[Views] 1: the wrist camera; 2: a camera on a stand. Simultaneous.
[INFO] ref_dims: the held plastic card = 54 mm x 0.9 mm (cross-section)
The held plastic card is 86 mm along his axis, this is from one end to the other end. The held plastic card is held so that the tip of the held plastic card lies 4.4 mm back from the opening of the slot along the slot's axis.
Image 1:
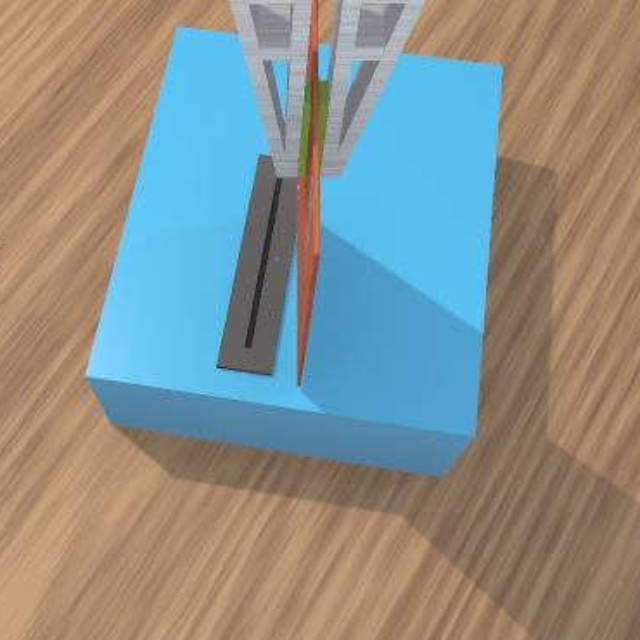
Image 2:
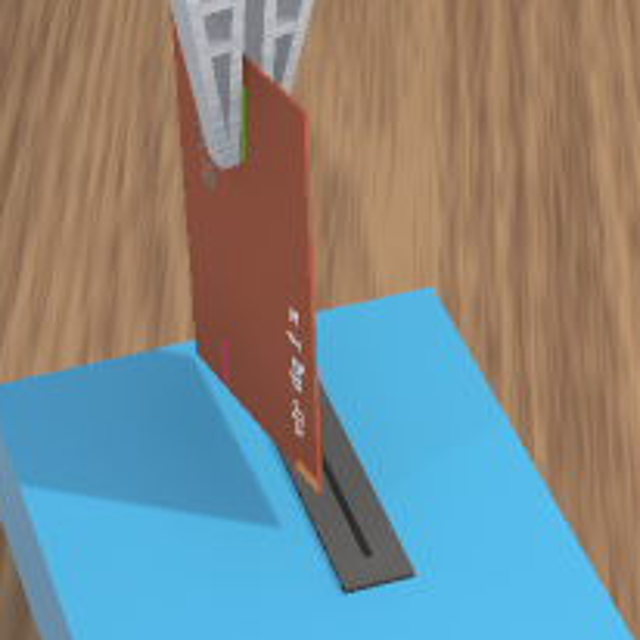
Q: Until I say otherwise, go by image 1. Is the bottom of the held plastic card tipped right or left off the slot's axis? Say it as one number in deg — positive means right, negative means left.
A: +1
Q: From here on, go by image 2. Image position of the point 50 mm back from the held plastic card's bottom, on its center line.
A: (244, 213)
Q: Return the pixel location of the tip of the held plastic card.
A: (256, 420)
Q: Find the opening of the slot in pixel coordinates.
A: (320, 457)
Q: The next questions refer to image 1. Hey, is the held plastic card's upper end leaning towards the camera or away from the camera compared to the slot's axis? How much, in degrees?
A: Towards, 9°
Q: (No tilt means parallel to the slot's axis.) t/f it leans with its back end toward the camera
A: true
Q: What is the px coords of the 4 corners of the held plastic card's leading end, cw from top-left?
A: (296, 196), (299, 195), (300, 381), (297, 381)
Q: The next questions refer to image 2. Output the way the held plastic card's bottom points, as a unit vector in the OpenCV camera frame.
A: [0.09, 0.83, 0.55]
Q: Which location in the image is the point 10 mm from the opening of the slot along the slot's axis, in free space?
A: (322, 423)
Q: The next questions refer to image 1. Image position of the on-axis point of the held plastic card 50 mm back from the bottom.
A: (306, 197)
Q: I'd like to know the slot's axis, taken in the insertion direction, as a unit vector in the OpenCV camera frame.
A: [0.02, 0.34, 0.94]
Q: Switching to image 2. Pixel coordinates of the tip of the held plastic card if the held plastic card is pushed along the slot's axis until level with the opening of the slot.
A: (256, 435)
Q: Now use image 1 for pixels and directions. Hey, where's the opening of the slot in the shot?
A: (264, 257)
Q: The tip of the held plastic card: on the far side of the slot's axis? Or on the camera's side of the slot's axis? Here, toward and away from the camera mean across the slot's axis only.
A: Camera's side
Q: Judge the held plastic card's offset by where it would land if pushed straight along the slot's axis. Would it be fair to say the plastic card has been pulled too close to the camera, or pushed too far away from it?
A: pulled
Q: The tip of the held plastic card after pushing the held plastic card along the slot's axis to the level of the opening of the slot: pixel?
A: (297, 294)
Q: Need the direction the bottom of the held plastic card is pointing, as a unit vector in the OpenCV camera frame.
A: [0.04, 0.19, 0.98]
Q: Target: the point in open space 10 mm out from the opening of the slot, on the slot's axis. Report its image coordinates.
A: (265, 237)
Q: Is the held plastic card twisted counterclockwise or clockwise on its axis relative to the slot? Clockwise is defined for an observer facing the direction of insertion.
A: Counterclockwise
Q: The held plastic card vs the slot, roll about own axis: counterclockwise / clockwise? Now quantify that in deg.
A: Counterclockwise, 9°
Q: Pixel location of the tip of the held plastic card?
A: (298, 286)
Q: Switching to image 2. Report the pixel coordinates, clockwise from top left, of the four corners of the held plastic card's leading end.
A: (198, 356), (202, 355), (318, 488), (314, 490)
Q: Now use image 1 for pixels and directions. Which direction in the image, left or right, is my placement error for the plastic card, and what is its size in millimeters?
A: Right, 9.4 mm
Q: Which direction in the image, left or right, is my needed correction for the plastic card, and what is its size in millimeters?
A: Left, 9.4 mm
